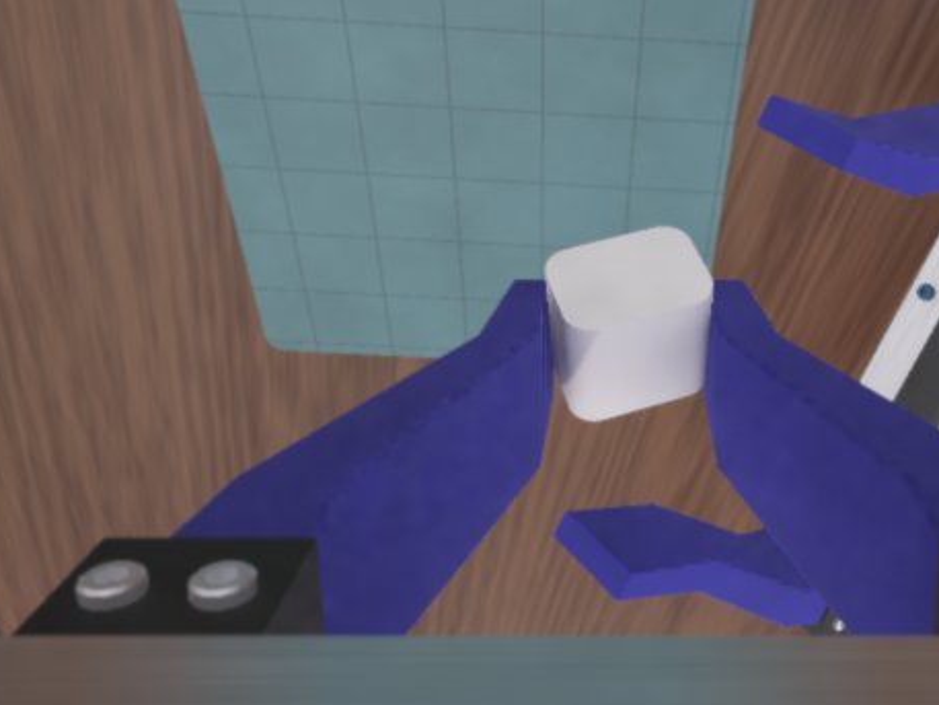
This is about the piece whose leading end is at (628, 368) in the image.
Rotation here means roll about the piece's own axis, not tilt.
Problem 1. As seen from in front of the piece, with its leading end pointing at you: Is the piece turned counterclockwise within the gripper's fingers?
No
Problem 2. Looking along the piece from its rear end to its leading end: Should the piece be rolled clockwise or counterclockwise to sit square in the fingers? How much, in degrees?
Clockwise, 19°
